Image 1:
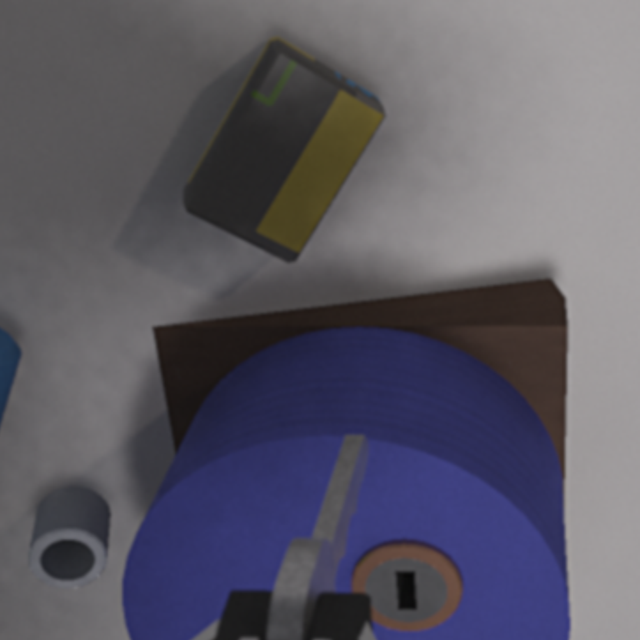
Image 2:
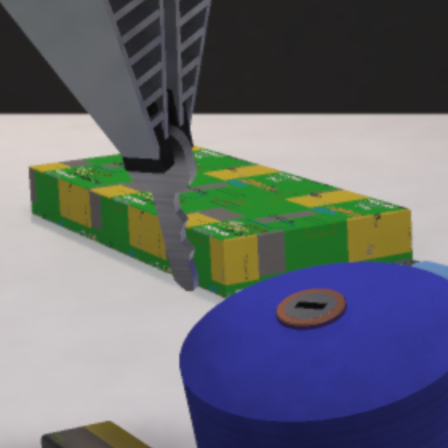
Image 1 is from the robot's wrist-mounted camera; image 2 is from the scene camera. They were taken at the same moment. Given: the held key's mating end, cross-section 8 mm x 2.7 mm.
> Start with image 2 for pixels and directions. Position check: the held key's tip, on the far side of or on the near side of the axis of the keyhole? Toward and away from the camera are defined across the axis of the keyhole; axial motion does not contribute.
Far side
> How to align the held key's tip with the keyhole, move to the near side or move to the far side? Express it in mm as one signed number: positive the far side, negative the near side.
-12
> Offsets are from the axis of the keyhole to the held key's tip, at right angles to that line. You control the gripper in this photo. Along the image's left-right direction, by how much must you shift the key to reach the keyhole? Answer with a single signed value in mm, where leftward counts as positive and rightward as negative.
-30 mm
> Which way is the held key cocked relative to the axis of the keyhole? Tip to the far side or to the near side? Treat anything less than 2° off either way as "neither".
neither
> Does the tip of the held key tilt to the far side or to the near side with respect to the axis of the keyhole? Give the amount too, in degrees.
1° to the far side
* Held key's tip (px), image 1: (359, 447)
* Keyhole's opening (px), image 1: (406, 590)
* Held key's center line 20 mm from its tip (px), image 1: (335, 526)
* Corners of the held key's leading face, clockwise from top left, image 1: (349, 439), (368, 440), (368, 454), (350, 453)
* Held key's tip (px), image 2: (191, 288)
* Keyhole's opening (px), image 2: (310, 305)
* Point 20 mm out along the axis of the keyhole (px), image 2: (298, 240)
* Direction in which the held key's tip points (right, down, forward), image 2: [0.17, 0.88, 0.45]
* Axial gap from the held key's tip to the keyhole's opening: 6 mm
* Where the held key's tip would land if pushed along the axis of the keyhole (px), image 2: (195, 306)
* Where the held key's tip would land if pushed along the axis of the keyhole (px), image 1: (364, 427)
